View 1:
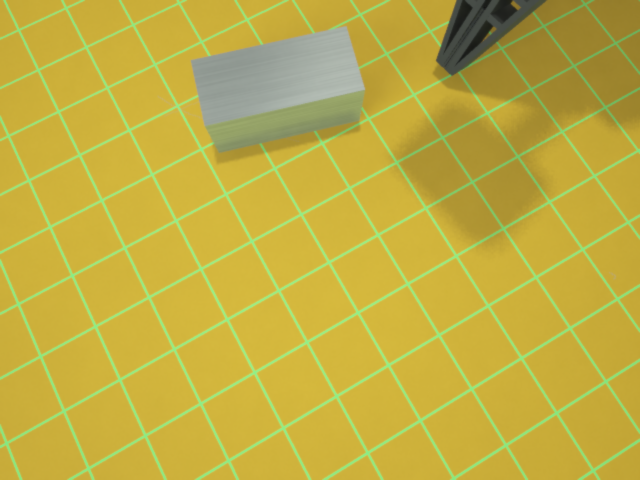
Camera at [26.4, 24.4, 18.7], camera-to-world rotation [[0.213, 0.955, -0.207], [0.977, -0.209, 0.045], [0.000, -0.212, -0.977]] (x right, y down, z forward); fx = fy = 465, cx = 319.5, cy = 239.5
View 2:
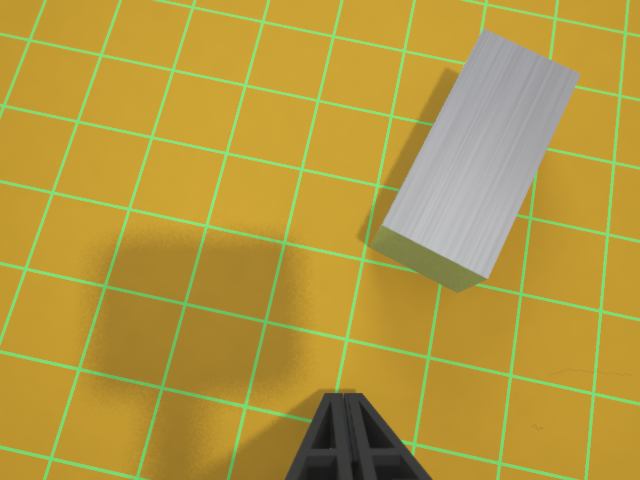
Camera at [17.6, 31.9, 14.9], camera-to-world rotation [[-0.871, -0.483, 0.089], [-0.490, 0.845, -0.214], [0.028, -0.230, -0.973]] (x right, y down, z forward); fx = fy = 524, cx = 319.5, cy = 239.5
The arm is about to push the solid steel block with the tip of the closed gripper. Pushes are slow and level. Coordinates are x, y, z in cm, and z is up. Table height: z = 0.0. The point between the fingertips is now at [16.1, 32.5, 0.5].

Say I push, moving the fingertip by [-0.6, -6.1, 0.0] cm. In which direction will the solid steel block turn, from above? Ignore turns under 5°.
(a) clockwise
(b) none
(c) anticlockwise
c

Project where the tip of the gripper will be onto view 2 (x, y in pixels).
[464, 229]

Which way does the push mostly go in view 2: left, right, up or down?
up

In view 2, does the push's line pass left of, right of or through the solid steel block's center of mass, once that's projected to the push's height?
Right of it
